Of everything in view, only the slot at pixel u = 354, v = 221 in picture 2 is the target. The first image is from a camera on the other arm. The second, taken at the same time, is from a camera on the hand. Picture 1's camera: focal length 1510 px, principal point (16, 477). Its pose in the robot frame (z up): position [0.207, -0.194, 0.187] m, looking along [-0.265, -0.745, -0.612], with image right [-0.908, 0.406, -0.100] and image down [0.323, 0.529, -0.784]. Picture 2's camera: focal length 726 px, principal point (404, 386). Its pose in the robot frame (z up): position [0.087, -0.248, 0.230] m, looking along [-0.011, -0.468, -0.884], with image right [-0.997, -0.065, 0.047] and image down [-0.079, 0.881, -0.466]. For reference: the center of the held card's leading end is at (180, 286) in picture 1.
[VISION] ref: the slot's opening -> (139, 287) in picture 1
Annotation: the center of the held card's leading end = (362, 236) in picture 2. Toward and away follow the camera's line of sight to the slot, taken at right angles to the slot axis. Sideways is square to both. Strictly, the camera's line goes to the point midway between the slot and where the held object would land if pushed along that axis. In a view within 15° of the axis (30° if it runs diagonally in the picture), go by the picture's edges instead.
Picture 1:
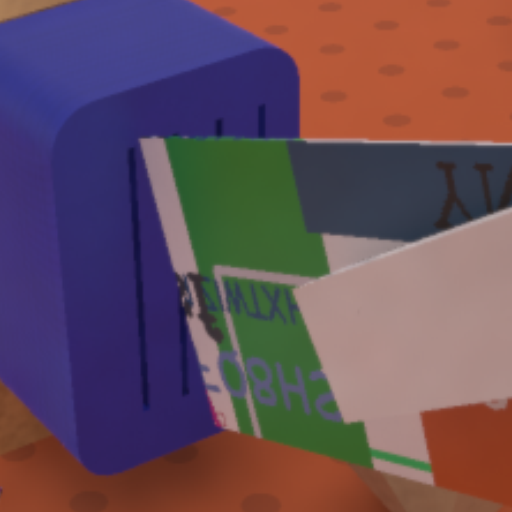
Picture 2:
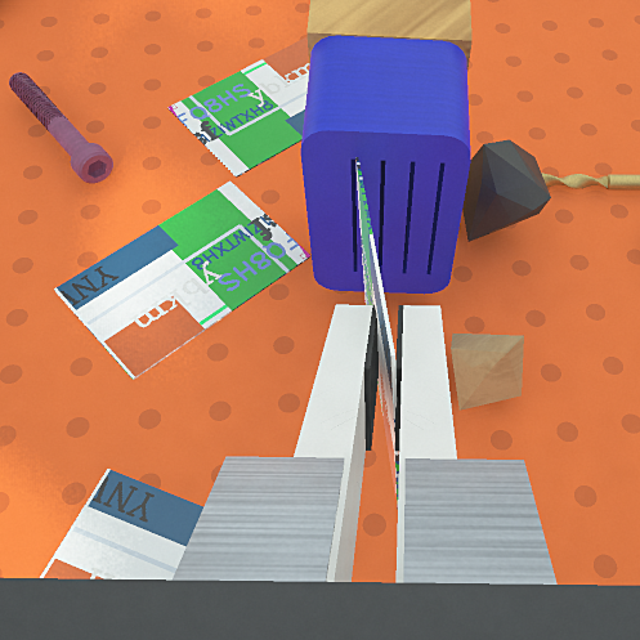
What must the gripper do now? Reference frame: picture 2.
Tilt the held card's back end 7 deg left and 18 deg to the far side, pivoting on its tip. Twist it 3 deg clockwise, as seen from its back end. Move the held card 2.7 mm left and 3.8 mm to the far side. Then push it straight in.
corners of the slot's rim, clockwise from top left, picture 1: (127, 154), (135, 151), (149, 405), (143, 407)
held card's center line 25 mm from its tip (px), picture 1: (274, 301)
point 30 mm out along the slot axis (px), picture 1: (232, 363)
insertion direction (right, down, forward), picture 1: [-0.45, -0.51, 0.73]
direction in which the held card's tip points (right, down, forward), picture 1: [-0.51, -0.20, 0.83]
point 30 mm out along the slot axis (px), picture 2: (350, 297)
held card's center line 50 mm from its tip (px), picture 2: (379, 340)
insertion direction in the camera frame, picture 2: [0.01, -0.88, 0.47]
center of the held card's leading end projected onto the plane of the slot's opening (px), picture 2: (363, 213)
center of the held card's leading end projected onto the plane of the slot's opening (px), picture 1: (152, 264)
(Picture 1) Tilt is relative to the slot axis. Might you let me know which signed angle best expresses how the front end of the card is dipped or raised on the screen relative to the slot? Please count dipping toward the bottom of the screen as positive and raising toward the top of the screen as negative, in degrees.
+17°
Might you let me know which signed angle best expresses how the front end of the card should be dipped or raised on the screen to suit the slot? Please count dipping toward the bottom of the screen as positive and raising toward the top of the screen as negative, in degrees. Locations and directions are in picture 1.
-17°
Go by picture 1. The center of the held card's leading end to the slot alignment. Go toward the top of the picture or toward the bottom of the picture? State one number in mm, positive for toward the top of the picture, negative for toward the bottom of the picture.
-4.6
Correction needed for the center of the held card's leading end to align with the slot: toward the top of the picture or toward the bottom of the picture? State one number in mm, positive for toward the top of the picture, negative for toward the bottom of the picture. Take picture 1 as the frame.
-4.6
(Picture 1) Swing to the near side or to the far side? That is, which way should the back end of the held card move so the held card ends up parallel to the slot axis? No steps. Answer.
far side
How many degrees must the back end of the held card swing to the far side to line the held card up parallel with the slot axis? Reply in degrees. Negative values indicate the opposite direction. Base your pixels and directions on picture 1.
9
